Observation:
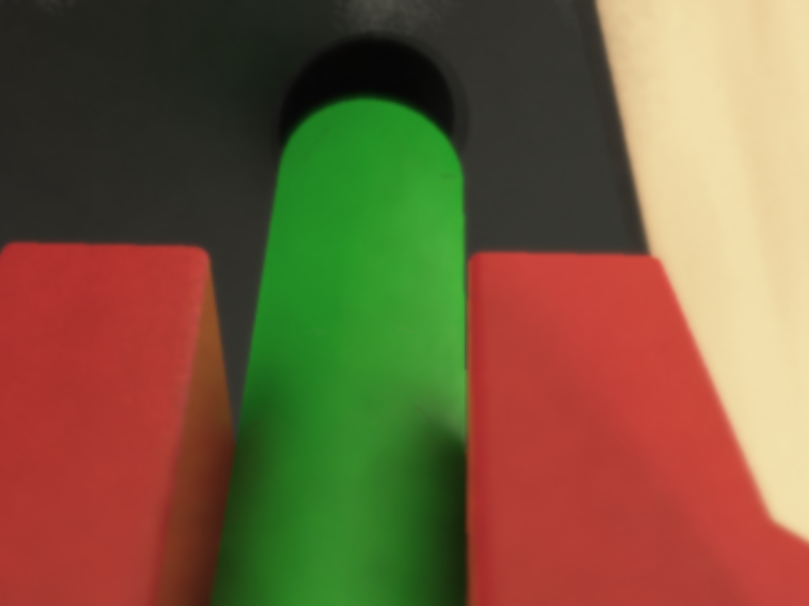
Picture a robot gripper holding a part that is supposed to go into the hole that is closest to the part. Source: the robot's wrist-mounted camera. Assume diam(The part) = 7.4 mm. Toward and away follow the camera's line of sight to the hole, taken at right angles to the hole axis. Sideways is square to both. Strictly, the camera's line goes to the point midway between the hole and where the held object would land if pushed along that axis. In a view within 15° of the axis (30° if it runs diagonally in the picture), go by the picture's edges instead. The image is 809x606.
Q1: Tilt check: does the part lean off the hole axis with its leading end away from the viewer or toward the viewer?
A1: away
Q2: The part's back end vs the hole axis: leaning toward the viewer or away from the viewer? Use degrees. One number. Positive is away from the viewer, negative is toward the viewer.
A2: -8
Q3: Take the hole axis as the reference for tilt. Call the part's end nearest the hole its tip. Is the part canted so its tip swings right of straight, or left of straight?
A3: Right
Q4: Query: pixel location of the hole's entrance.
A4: [371, 130]
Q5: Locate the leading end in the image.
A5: [371, 184]
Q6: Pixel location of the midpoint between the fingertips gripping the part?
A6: [352, 463]
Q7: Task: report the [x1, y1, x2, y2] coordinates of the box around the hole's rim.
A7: [281, 43, 457, 211]
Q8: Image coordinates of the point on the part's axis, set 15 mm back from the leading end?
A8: [356, 401]
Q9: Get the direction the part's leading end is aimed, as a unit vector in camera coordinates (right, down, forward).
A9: [-0.07, -0.68, 0.73]
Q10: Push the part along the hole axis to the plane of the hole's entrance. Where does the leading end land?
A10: [349, 145]
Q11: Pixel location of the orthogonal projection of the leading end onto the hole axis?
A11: [393, 169]
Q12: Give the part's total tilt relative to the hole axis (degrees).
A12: 17
